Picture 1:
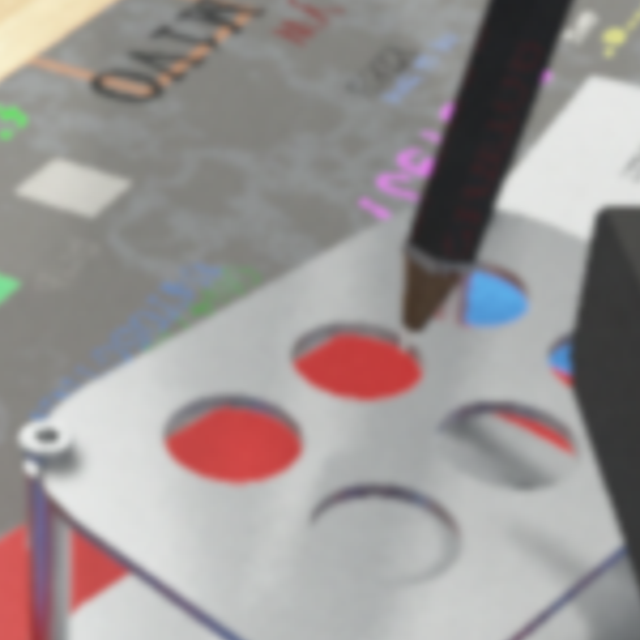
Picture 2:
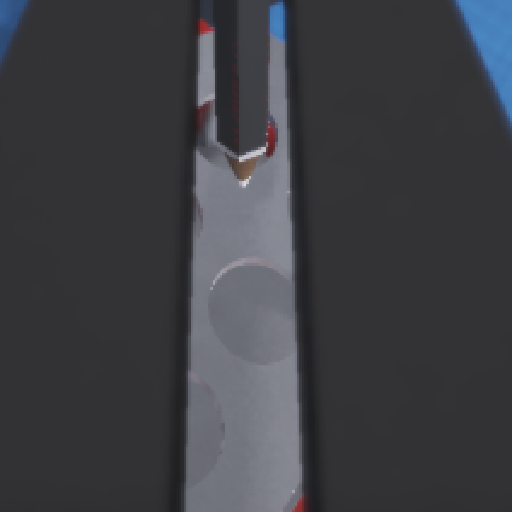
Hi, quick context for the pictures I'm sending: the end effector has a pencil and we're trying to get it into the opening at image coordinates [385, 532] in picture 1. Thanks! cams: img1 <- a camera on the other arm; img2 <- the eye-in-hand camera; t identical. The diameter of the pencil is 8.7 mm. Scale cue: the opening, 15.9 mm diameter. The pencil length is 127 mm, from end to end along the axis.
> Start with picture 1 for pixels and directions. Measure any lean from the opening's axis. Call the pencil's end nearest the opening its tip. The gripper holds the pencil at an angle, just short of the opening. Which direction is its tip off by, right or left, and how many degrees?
Left, 11 degrees

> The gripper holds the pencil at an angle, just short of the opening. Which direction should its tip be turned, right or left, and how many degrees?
Right, 11 degrees

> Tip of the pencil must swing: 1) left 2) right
2

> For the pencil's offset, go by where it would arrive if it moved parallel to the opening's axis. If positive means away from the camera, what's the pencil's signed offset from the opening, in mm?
+17.3 mm
